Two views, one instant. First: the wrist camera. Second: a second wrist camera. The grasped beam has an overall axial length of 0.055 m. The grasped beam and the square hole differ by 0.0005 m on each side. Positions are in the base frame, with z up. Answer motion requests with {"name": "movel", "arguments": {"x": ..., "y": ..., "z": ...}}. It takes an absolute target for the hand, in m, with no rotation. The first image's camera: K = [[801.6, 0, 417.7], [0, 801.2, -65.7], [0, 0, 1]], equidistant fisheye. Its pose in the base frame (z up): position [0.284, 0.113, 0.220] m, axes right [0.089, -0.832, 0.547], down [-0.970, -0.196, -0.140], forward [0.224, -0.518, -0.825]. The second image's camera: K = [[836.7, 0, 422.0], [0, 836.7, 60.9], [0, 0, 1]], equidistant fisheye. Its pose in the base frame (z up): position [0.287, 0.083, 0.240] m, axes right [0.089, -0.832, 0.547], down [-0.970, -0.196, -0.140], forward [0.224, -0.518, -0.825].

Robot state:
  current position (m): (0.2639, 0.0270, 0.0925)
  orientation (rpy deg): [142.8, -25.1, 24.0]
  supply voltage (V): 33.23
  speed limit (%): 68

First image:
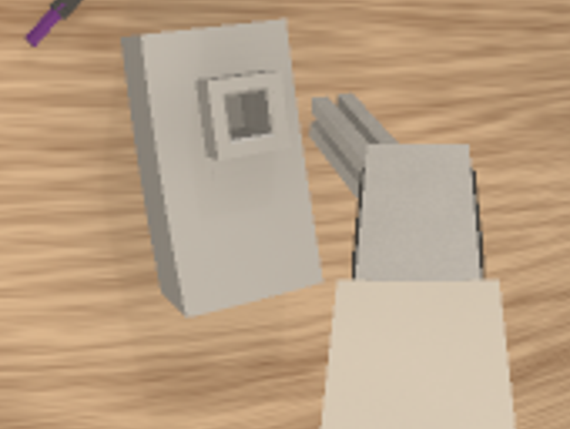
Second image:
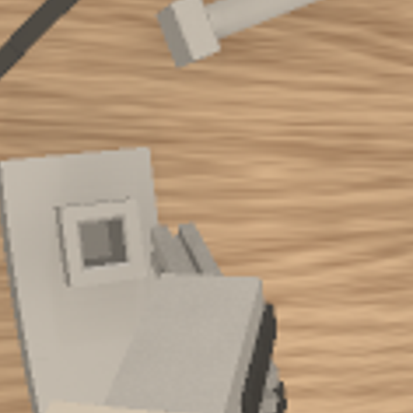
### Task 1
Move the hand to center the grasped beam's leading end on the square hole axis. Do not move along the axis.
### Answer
{"name": "movel", "arguments": {"x": 0.2614, "y": 0.0383, "z": 0.0925}}

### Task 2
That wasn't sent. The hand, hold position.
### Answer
{"name": "movel", "arguments": {"x": 0.2639, "y": 0.0270, "z": 0.0925}}
